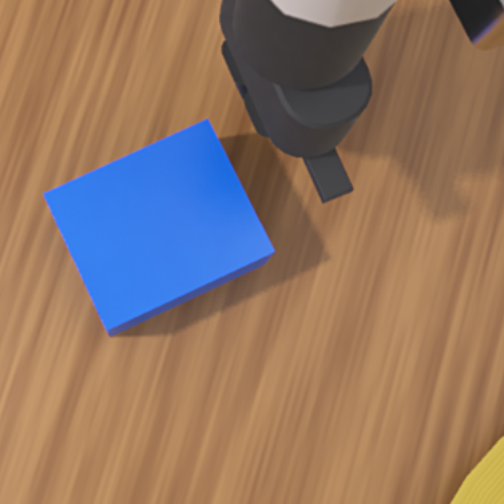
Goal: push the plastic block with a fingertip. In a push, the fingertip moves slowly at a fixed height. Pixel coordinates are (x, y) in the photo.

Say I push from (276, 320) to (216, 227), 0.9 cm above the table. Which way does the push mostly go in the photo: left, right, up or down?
up

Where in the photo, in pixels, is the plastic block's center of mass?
(157, 230)

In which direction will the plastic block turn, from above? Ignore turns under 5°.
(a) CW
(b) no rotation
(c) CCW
c
